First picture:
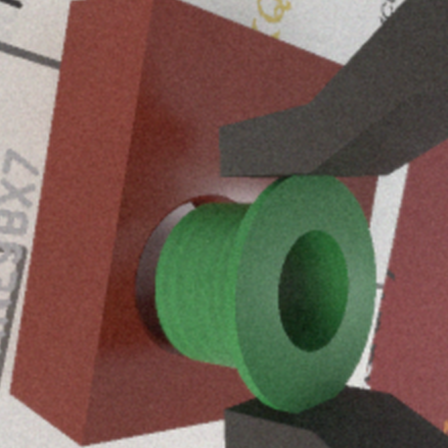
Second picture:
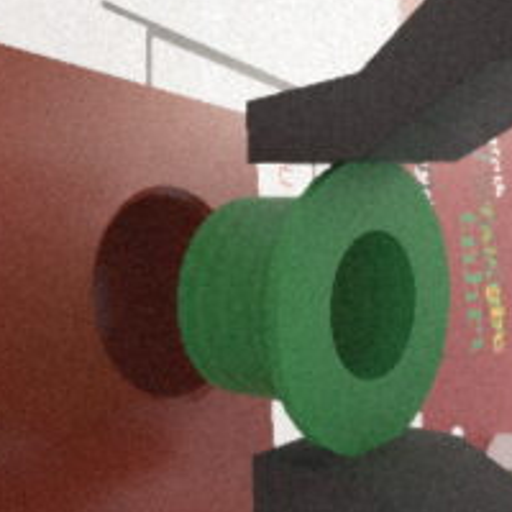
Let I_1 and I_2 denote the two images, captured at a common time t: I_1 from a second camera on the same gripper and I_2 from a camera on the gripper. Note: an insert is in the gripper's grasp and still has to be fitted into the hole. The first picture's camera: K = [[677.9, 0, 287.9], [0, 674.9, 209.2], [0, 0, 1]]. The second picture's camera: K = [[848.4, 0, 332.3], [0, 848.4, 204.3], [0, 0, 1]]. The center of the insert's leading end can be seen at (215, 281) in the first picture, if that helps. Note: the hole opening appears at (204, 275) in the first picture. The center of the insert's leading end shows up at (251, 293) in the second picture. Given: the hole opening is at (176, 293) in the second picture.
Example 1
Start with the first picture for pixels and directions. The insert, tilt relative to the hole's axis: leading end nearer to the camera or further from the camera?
nearer

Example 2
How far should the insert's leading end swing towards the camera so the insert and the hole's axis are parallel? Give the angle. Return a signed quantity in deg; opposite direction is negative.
-3

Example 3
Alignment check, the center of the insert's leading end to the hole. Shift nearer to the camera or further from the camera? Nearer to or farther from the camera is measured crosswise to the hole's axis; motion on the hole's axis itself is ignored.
further

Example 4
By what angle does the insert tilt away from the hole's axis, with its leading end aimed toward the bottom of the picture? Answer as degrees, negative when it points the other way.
9
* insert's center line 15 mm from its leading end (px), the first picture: (281, 287)
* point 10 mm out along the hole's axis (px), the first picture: (238, 286)
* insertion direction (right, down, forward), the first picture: [-0.72, -0.14, 0.68]
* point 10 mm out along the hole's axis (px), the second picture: (229, 287)
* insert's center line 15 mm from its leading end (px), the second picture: (332, 301)
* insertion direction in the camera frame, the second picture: [-0.84, 0.14, 0.53]
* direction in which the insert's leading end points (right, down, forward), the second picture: [-0.79, 0.00, 0.61]
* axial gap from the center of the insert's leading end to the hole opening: 10 mm
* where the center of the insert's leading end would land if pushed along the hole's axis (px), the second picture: (201, 299)
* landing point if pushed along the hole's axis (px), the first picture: (183, 270)
